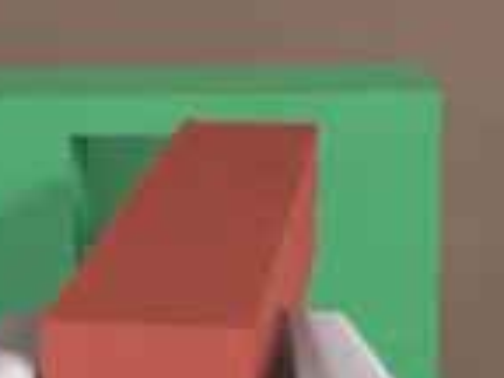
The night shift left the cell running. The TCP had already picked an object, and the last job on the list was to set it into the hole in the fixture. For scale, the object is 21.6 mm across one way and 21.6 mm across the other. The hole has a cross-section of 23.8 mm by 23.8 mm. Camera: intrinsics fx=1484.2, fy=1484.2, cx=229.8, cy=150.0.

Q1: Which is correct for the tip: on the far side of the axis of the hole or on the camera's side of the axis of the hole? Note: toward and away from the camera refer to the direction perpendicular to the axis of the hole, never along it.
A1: Camera's side
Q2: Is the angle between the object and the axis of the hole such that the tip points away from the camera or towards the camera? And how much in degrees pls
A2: Towards, 1°
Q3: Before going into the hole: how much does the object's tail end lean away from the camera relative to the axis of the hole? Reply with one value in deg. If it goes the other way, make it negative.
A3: 1
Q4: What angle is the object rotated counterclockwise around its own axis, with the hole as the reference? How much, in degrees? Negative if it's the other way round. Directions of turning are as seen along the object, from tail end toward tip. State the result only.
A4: -1
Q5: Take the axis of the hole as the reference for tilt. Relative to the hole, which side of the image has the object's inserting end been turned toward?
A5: Right
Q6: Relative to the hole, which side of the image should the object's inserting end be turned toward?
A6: Left
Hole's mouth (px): (141, 202)
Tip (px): (250, 186)
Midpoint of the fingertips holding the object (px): (174, 340)
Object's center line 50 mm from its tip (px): (206, 287)
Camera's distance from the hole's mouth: 25.4 cm
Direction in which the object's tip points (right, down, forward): [0.13, -0.24, 0.96]
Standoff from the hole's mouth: 13 mm
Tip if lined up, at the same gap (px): (133, 223)
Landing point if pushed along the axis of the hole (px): (253, 167)
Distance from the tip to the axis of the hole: 20 mm
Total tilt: 5°
